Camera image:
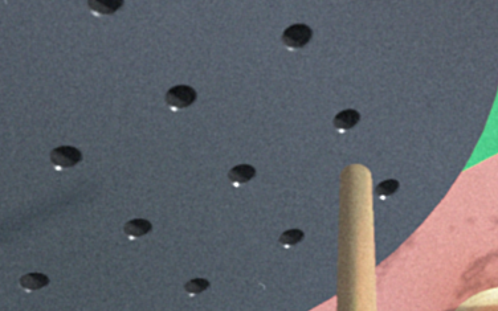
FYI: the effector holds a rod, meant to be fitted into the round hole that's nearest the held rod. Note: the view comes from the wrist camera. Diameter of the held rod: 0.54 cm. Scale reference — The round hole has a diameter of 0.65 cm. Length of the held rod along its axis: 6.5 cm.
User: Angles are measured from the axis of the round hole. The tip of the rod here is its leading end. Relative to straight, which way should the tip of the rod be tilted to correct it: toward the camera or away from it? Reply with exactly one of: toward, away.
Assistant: toward

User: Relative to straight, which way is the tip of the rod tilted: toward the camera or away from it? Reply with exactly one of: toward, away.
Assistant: away

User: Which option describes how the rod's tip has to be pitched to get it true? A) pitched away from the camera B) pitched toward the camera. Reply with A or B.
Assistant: B

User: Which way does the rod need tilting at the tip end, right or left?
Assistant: Left
